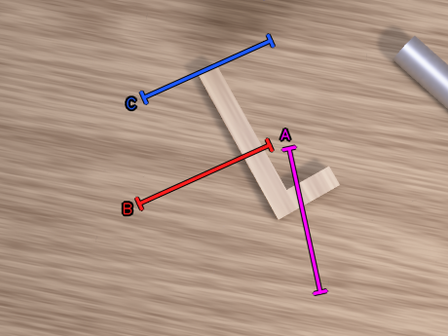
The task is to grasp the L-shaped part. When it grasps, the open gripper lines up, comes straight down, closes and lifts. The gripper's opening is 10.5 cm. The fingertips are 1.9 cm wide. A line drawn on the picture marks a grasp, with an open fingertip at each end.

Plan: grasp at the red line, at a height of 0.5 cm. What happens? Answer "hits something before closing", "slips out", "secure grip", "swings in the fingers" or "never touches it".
secure grip
